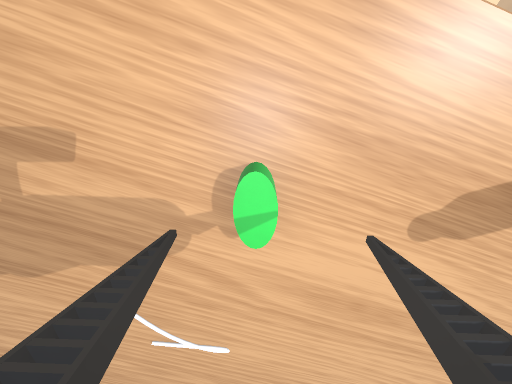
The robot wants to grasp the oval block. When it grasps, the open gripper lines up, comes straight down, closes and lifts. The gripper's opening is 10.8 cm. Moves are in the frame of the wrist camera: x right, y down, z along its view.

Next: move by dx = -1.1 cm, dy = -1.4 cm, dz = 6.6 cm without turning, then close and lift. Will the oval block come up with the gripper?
Yes

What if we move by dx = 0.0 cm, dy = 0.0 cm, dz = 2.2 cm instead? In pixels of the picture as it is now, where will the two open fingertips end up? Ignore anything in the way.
(187, 226) and (350, 231)

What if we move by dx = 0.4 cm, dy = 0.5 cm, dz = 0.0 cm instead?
(183, 240) and (373, 246)

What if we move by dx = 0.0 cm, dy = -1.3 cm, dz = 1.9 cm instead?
(186, 207) and (352, 212)

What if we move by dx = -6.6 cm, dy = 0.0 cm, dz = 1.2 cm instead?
(77, 229) and (249, 234)
